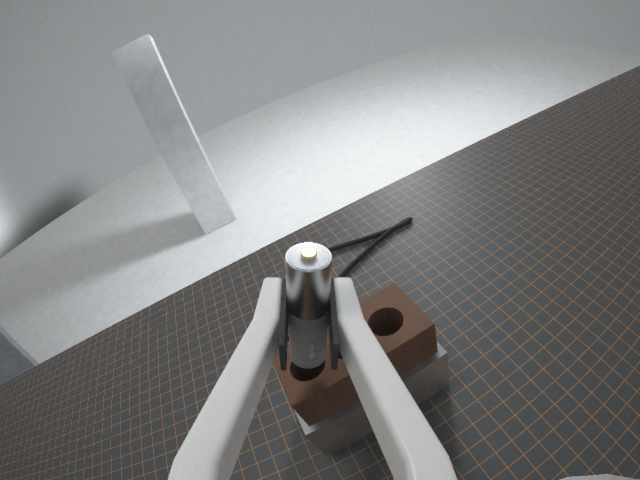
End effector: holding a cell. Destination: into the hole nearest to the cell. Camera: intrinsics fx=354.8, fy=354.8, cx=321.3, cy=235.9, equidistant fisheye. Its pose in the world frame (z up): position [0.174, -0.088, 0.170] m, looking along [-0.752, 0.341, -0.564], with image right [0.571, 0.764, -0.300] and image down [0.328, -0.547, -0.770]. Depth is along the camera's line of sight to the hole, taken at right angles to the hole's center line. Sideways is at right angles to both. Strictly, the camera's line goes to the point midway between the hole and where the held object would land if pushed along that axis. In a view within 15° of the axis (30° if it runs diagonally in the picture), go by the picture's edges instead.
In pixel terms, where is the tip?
(307, 354)
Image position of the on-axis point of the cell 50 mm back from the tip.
(308, 255)
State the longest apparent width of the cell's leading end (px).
36 px
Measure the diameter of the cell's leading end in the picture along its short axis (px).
29 px
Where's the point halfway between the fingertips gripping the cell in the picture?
(307, 291)
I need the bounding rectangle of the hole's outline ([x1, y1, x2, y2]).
[289, 349, 325, 381]
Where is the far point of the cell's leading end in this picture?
(300, 341)
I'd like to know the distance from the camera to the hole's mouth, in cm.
15.0 cm
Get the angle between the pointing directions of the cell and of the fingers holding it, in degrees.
90 degrees
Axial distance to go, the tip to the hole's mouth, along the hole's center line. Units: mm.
7.5 mm
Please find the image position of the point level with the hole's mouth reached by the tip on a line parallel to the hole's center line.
(313, 364)
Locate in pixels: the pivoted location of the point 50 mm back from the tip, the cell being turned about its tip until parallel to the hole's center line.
(254, 262)
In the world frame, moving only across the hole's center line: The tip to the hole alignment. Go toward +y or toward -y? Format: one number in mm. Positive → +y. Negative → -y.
-2.4
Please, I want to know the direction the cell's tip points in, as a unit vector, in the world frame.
[-0.18, -0.27, -0.94]
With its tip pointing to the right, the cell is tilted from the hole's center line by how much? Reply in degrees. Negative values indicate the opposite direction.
-17
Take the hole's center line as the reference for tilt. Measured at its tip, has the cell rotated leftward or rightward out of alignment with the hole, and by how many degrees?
Leftward, 17°
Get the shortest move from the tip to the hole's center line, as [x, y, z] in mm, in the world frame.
[-1.7, -2.4, 0.0]
